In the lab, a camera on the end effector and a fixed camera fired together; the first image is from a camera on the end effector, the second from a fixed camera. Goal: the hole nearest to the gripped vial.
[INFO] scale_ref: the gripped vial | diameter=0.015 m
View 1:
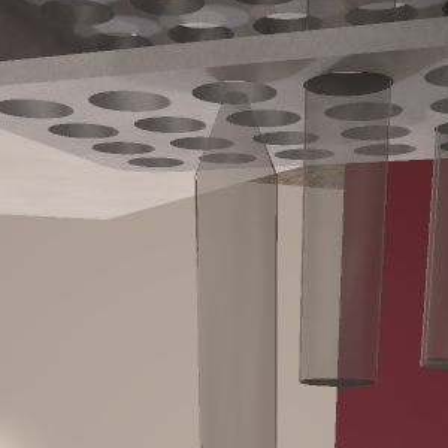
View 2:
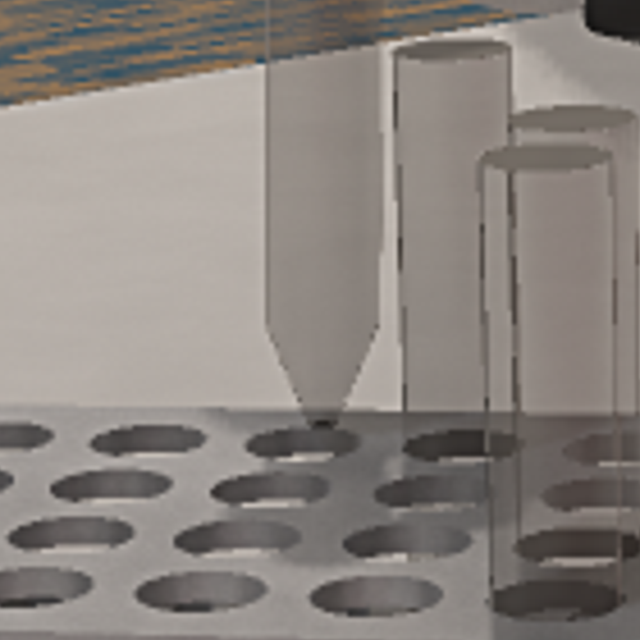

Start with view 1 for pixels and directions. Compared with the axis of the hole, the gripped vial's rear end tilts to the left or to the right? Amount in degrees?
right, 0.5°

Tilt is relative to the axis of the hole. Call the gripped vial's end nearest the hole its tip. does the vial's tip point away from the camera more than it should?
yes

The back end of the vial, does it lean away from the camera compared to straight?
No

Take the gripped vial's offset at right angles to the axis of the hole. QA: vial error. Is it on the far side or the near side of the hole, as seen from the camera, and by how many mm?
Near side, 5 mm

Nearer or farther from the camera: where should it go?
farther
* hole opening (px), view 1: (234, 93)
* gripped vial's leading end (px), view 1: (235, 95)
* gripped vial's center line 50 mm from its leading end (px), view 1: (237, 381)
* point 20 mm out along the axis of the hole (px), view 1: (234, 210)
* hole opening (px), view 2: (304, 443)
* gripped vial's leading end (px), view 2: (321, 424)
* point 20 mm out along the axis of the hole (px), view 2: (298, 294)
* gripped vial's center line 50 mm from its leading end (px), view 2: (323, 41)
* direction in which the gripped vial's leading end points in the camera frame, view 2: [0.01, 0.97, 0.24]
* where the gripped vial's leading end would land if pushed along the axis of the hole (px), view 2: (322, 434)
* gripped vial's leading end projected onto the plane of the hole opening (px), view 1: (235, 86)
